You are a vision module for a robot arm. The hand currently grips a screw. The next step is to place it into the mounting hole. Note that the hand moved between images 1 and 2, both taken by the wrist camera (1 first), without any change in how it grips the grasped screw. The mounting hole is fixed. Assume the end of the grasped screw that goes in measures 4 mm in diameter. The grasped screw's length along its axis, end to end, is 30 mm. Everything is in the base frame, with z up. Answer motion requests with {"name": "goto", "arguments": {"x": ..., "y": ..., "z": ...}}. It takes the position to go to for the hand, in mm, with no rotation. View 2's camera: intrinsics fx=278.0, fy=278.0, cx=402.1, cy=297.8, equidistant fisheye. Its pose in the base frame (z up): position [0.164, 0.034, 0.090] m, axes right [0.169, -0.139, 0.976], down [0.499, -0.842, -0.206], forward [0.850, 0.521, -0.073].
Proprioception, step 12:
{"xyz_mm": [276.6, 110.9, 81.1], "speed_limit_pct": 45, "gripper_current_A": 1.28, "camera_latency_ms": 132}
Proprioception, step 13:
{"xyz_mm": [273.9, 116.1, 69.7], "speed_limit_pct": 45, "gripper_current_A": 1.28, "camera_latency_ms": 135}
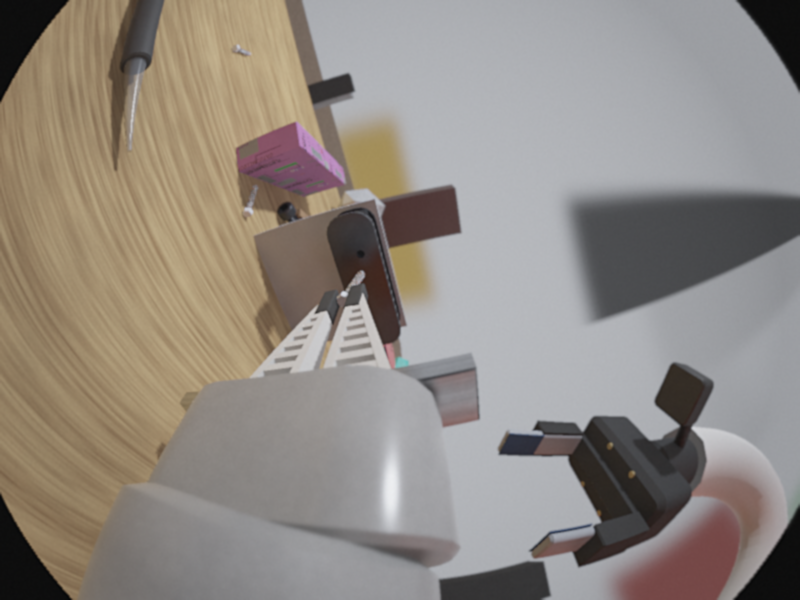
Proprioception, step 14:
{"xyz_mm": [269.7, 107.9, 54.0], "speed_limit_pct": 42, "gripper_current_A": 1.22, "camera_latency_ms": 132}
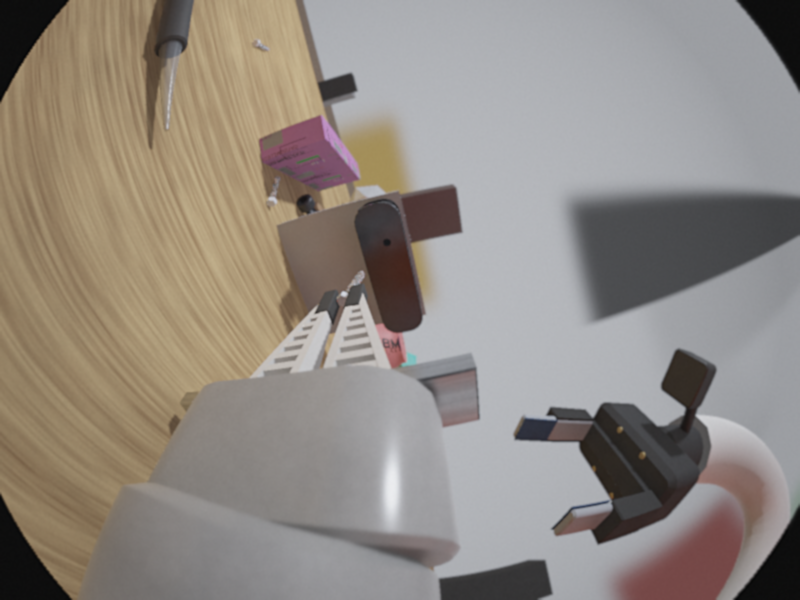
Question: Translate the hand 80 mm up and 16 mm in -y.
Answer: {"name": "goto", "arguments": {"x": 269.7, "y": 91.9, "z": 134.0}}
